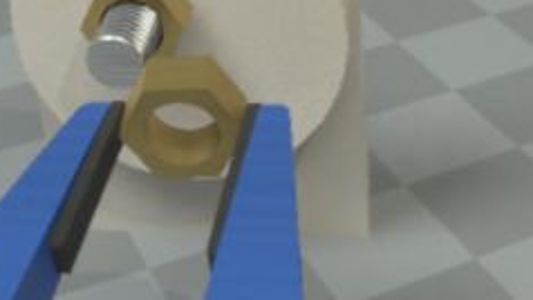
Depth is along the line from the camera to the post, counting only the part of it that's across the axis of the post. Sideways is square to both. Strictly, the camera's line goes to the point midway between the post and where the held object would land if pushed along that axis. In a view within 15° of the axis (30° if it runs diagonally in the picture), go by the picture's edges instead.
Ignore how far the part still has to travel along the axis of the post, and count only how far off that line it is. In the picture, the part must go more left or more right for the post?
More left
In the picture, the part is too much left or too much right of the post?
Too much right
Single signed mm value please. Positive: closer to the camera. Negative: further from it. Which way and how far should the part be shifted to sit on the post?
-5.7
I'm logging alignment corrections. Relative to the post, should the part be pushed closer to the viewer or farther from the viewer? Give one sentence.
It should be pushed farther from the viewer.
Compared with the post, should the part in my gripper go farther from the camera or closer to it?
It should go farther from the camera.
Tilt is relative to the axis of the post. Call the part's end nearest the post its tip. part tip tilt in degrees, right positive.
-8
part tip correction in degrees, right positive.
8
